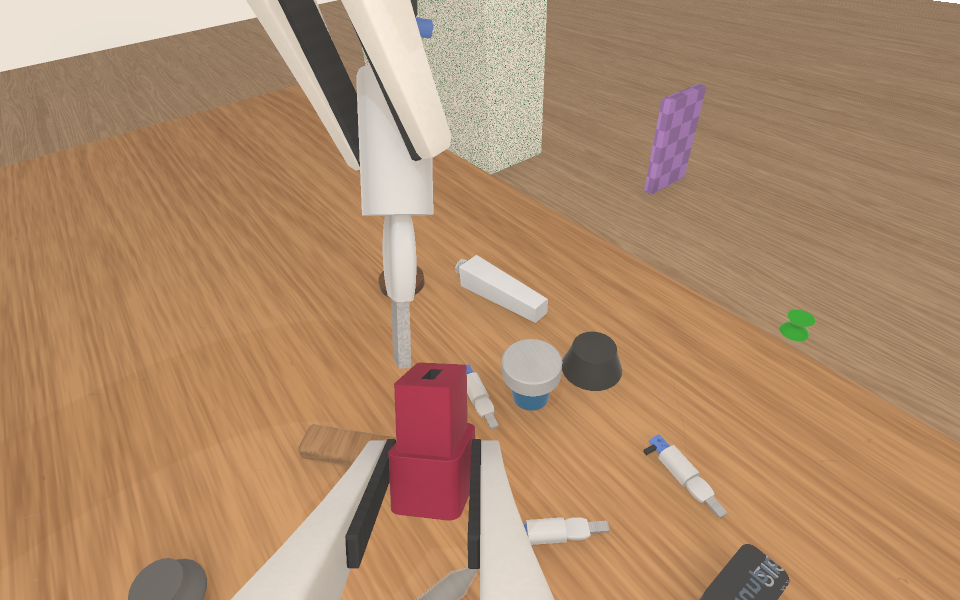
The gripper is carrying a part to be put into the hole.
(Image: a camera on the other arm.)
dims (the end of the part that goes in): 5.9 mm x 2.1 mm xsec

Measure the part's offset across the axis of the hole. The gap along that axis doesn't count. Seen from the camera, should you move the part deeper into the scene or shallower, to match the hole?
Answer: Deeper

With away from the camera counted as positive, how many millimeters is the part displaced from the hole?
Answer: -5.1 mm

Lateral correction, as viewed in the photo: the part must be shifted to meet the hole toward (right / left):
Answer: Right

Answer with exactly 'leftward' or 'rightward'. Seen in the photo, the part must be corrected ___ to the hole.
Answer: rightward
